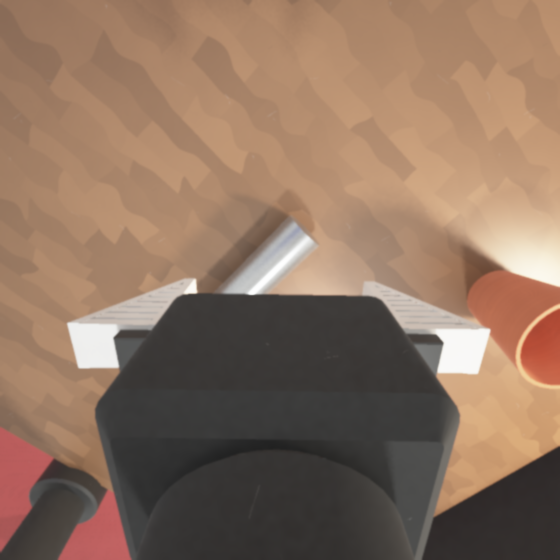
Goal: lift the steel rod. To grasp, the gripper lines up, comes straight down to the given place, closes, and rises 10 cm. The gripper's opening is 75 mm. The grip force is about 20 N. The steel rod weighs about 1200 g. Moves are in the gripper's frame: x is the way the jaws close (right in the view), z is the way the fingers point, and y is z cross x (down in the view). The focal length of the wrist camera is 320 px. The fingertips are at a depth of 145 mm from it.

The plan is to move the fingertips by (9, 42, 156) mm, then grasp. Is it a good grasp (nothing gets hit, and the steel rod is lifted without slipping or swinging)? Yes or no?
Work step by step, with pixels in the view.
Open fingertips: (249, 268) and (328, 269)
Their height above the table: 20 mm
Way in: a finger hits the steel rod at (248, 281).
Answer: No
